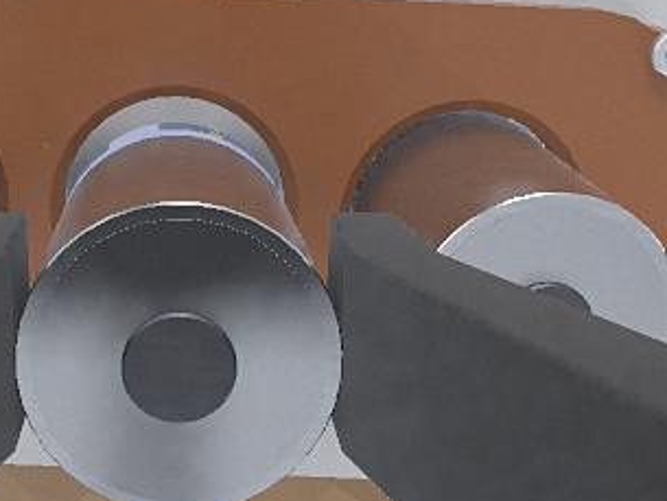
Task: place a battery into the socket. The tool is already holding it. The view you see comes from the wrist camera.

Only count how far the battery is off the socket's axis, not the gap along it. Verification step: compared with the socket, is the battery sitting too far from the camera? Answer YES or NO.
YES
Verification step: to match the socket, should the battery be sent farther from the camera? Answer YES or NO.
NO
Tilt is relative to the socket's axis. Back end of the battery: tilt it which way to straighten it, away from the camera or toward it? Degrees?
Away from the camera, 4°
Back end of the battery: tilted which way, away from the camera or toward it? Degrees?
Toward the camera, 4°
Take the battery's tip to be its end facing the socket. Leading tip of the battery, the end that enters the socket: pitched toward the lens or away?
Away
